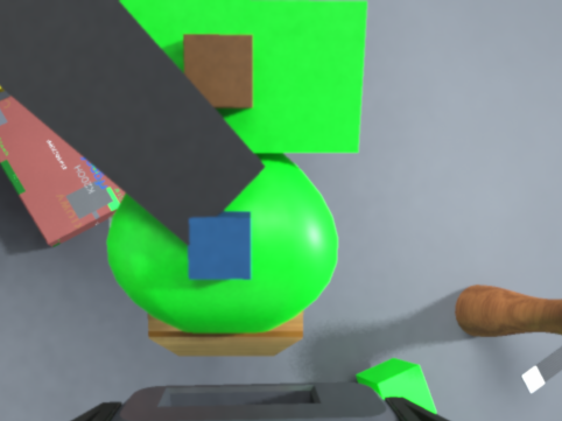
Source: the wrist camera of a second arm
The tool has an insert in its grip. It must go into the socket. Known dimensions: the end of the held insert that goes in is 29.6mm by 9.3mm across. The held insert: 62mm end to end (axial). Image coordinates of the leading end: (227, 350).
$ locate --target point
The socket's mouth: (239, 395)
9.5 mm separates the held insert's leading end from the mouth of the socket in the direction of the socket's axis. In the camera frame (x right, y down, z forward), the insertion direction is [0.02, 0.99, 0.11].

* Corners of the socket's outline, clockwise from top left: (170, 389), (310, 386), (315, 401), (162, 405)
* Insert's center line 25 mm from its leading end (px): (225, 229)
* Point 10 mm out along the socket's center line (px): (238, 347)
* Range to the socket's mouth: 11.2 cm
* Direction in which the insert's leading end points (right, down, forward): [-0.01, 0.95, 0.30]
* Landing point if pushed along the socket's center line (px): (228, 395)
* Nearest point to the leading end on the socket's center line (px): (238, 350)
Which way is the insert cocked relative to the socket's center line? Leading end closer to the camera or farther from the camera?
Farther
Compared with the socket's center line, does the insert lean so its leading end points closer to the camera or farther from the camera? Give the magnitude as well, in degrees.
11° farther
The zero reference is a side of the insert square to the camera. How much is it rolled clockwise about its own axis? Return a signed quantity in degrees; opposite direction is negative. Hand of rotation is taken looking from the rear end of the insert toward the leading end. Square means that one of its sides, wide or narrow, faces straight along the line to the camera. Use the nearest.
3
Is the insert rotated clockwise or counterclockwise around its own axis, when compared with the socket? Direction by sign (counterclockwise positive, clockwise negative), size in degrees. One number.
0
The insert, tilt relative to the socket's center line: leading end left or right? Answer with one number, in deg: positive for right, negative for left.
-1
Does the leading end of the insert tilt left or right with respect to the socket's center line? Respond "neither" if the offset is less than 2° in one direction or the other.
neither
